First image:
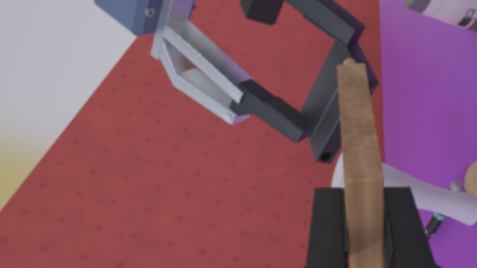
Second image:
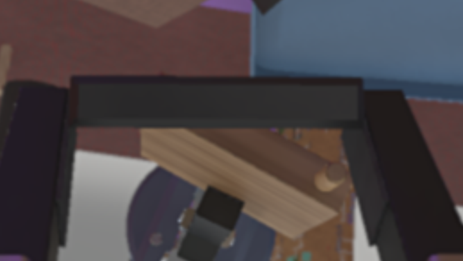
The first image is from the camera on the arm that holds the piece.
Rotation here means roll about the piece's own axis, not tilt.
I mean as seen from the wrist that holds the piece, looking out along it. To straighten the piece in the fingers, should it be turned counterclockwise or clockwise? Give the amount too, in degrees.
4° clockwise
